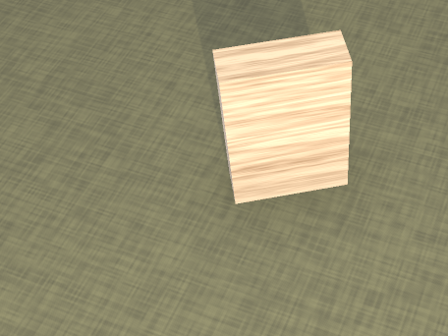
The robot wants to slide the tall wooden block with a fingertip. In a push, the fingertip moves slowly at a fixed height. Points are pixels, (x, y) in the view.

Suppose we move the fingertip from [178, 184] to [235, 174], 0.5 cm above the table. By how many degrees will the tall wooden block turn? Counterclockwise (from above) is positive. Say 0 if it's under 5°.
0
